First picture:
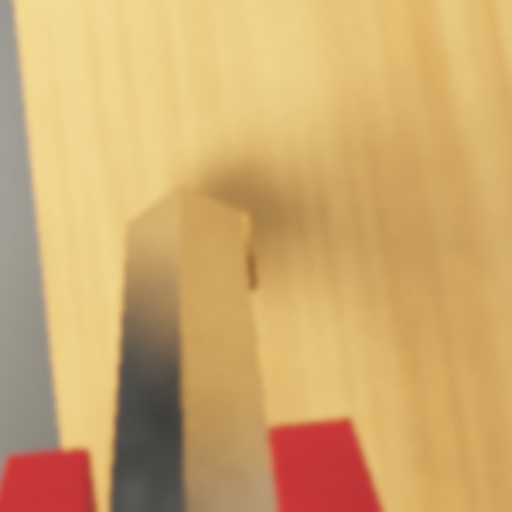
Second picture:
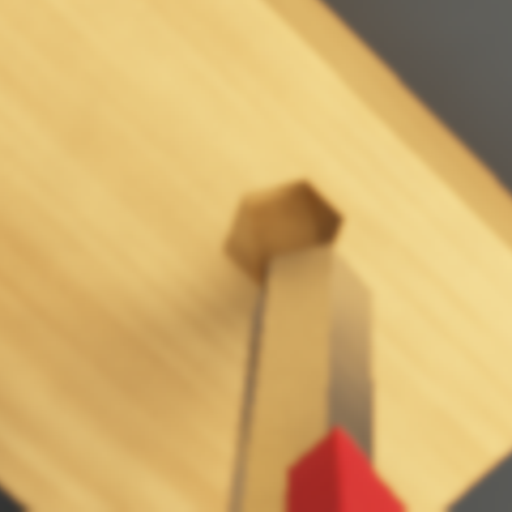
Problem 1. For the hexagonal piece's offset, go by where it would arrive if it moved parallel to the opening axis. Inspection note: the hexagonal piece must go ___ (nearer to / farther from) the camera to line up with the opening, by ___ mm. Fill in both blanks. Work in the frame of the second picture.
Nearer to, 2.6 mm
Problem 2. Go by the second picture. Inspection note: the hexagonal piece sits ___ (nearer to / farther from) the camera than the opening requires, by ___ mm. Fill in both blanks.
Farther from, 2.6 mm
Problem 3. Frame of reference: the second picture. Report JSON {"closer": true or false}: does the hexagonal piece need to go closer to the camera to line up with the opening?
{"closer": true}
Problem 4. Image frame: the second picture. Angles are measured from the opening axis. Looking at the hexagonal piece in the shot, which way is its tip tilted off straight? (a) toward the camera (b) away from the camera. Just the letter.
b
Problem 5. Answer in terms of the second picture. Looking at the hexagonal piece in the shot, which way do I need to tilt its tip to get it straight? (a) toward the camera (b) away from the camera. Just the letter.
a
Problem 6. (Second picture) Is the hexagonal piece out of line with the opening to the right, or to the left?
right
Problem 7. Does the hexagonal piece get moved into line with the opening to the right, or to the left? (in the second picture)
left
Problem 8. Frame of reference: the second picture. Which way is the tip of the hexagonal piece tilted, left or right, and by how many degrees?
Right, 8 degrees
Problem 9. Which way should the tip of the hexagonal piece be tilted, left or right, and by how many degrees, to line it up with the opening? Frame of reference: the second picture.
Left, 8 degrees
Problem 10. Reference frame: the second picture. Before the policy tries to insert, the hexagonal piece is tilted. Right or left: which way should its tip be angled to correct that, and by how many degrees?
Left, 8 degrees
